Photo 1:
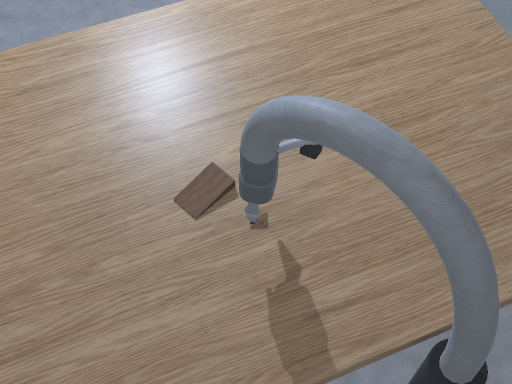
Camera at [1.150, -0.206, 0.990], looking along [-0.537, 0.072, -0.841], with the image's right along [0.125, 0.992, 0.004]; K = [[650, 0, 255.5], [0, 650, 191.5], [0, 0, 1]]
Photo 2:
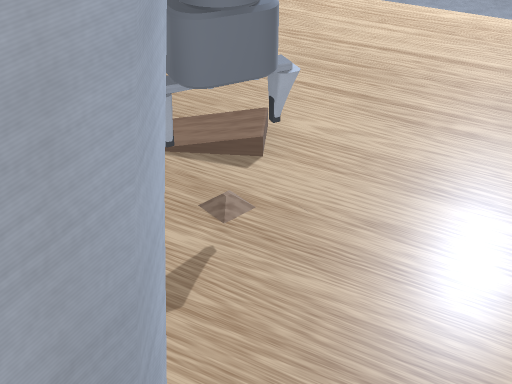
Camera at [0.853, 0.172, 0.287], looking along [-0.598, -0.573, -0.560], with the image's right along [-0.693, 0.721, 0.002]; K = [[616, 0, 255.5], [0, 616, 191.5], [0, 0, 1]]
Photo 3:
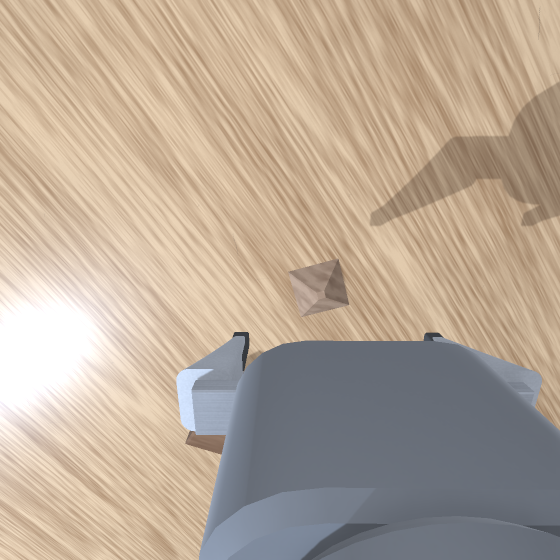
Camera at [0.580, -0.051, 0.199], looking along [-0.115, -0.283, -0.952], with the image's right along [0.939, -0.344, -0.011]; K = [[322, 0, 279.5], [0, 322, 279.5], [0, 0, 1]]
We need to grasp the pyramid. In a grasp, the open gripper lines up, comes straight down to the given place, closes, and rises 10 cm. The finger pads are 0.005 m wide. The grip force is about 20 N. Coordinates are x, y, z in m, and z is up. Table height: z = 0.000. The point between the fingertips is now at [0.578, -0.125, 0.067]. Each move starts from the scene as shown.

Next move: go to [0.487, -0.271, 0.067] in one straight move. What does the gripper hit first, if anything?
Nothing

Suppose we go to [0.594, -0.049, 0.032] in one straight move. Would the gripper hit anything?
No

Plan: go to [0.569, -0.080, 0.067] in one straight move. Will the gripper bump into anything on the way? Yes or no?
No
